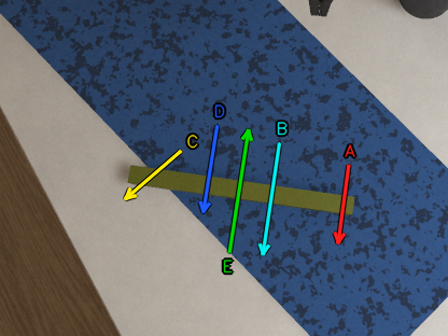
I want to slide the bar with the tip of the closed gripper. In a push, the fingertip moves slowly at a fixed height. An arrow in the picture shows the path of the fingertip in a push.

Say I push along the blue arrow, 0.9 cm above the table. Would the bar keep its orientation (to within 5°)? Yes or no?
No
